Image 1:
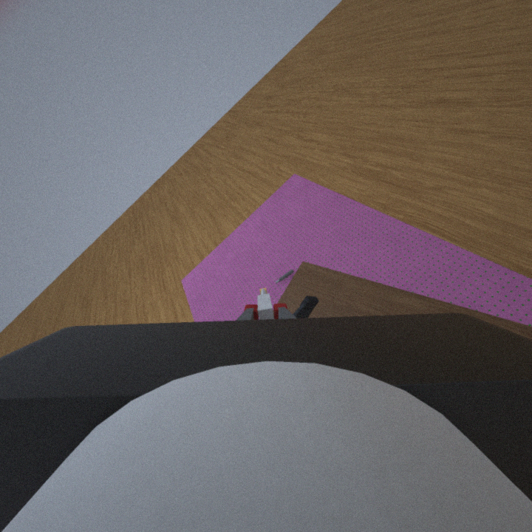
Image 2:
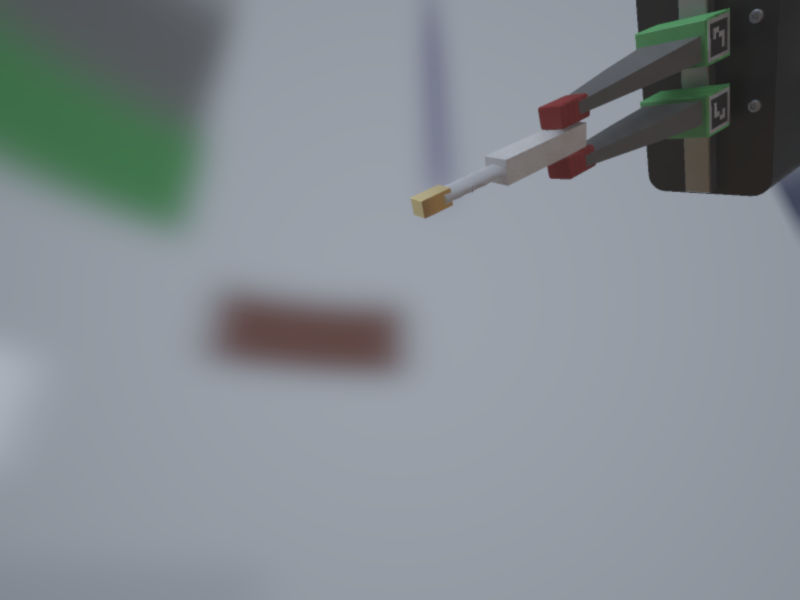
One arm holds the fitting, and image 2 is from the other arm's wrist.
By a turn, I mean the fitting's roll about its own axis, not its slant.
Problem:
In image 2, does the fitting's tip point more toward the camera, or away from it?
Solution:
toward

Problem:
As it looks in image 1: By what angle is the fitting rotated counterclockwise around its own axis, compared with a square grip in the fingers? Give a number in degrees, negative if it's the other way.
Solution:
8

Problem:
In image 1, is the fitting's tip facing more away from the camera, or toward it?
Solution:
away
